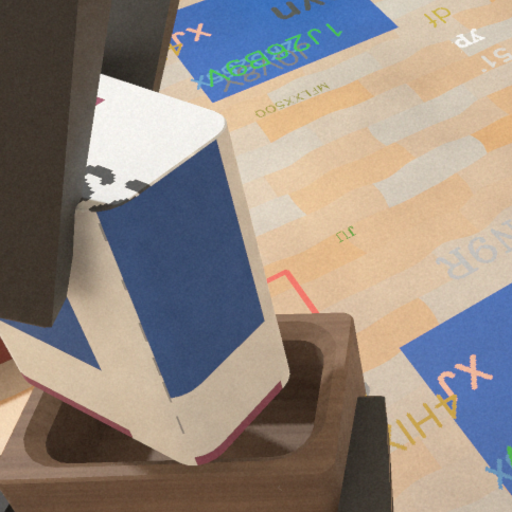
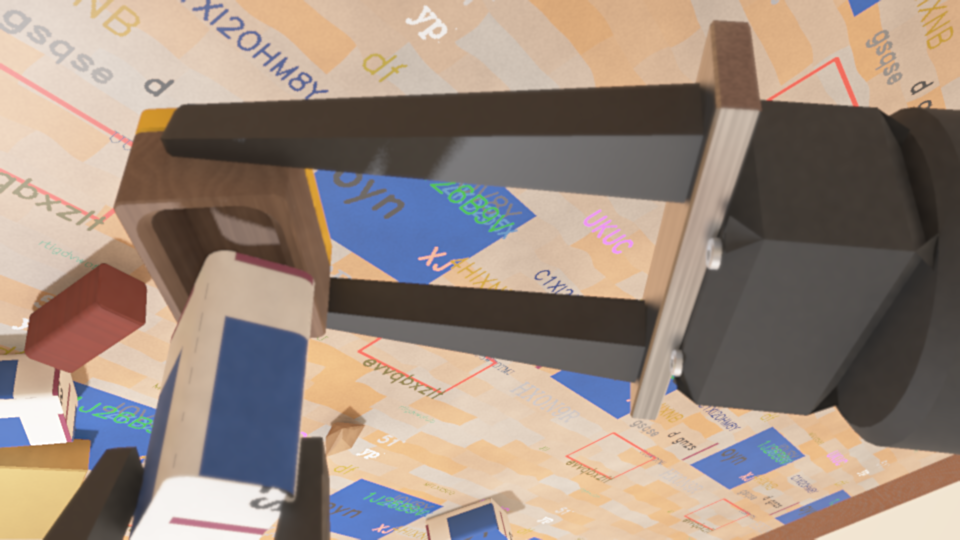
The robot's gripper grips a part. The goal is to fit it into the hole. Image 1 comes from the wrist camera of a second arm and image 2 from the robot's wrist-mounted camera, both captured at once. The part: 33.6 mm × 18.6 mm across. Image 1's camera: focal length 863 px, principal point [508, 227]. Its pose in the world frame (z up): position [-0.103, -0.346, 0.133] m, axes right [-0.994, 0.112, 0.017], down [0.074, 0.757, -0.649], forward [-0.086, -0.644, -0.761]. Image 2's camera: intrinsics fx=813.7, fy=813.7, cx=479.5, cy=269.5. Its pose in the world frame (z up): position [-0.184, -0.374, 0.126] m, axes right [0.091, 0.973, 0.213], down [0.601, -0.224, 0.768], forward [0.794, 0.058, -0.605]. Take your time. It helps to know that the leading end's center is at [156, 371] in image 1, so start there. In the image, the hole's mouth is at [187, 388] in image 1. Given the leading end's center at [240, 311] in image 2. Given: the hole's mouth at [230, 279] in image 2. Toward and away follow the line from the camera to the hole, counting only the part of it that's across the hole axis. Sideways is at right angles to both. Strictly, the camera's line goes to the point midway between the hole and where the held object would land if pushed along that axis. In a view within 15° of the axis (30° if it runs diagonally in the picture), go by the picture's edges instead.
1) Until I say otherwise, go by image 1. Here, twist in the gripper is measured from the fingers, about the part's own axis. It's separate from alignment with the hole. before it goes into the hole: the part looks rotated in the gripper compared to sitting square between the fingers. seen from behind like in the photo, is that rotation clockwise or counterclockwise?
clockwise

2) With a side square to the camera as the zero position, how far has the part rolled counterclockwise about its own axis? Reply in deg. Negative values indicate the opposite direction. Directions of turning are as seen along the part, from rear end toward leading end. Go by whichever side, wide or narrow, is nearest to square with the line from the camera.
+30.4

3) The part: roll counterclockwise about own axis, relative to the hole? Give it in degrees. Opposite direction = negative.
-29.9

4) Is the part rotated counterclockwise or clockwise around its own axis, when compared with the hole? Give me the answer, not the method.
Clockwise

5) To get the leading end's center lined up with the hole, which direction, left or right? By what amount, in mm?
Right, 2.9 mm

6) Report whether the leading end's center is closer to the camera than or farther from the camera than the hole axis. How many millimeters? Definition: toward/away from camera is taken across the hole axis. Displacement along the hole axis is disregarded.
Closer, 0.6 mm
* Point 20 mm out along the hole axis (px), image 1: [148, 285]
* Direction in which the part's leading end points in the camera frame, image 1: [0.00, 0.76, 0.65]
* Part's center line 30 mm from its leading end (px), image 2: [216, 465]
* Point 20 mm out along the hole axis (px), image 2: [214, 373]
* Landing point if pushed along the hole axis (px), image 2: [243, 285]
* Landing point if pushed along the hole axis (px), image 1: [167, 399]

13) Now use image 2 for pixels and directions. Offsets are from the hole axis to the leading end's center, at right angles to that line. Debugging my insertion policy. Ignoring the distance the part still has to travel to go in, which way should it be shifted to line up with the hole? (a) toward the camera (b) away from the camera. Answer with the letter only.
a
